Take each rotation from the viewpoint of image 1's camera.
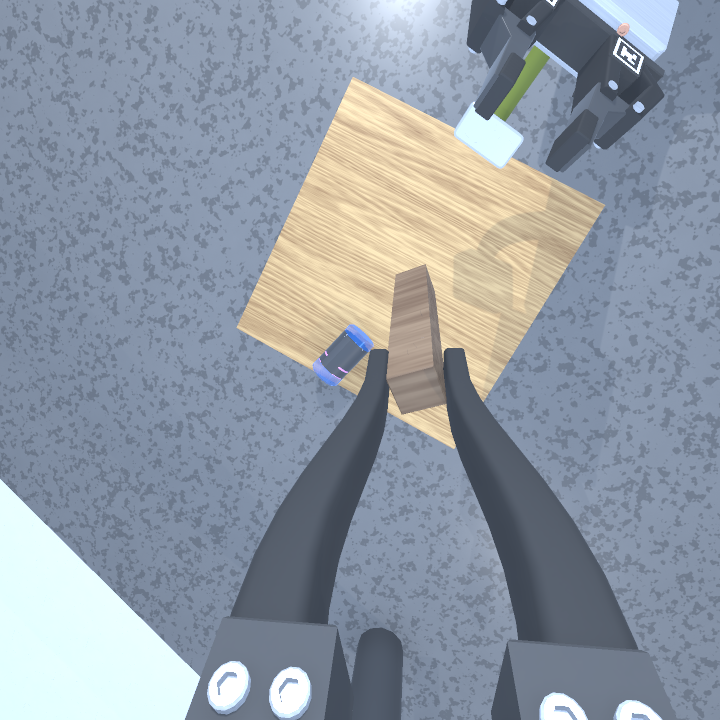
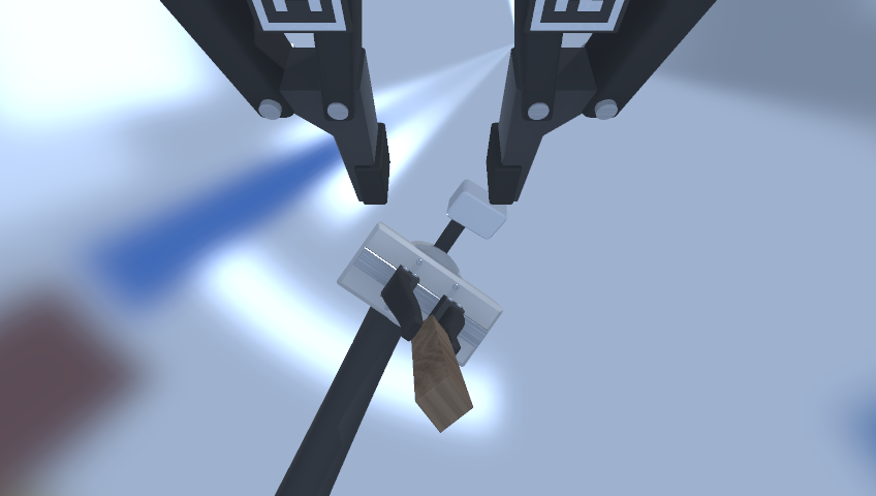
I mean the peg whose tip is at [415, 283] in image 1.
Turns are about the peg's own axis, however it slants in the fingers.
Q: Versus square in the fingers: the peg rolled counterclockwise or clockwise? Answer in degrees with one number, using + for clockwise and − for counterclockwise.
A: -18
